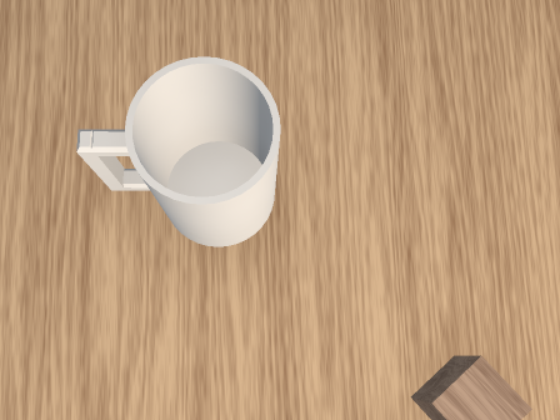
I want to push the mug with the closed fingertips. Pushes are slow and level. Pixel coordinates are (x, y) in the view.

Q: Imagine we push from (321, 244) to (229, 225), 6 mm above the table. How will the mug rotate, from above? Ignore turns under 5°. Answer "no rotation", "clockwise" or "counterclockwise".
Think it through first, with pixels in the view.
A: In the view, it goes mostly left.
The center of mass is at (202, 169). Projected to the push's height, it's at (208, 189).
The push's line passes below the center of mass.
Pushing left, below the center of mass, turns it clockwise.
Answer: clockwise
